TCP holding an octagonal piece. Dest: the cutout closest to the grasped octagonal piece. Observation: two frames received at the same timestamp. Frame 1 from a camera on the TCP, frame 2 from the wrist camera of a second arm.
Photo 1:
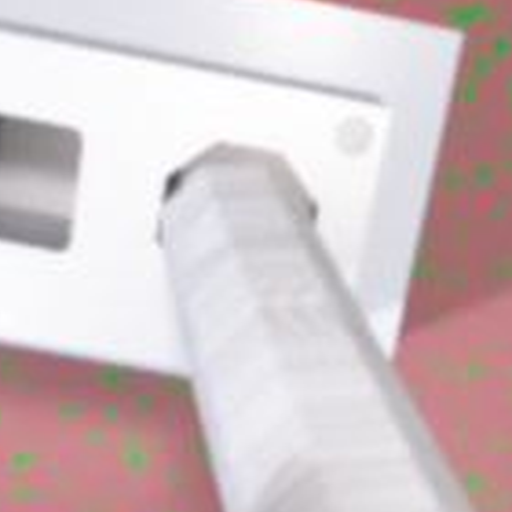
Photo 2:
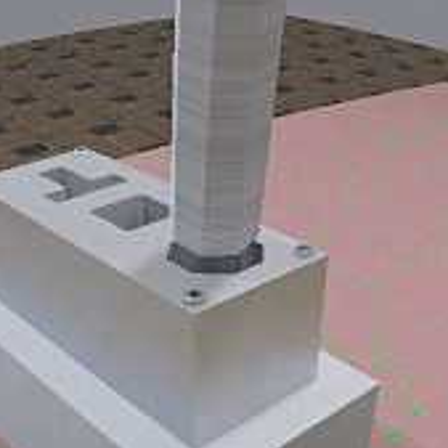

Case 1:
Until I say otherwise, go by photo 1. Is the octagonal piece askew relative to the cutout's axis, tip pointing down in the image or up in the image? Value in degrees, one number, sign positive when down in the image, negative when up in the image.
-11
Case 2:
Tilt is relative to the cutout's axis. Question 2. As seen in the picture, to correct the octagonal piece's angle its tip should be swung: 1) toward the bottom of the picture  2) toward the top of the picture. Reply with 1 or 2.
1
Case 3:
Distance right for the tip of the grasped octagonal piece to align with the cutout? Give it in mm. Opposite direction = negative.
0.4
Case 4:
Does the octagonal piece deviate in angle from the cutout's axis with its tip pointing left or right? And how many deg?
left, 11°
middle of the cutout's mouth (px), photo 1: (236, 223)
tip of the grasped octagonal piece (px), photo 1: (232, 233)
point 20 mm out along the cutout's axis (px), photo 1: (230, 241)
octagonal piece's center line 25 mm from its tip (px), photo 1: (253, 287)
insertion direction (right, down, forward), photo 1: [0.00, -0.35, 0.94]
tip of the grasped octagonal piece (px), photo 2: (214, 227)
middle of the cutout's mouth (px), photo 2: (215, 251)
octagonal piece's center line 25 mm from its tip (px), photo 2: (218, 160)
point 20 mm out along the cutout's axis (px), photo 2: (217, 192)
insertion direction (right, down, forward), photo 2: [-0.06, 0.81, 0.58]
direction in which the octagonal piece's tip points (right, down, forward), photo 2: [-0.11, 0.62, 0.77]
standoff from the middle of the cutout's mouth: 8.5 mm
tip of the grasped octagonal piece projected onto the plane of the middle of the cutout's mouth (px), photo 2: (214, 251)
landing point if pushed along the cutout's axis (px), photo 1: (234, 225)
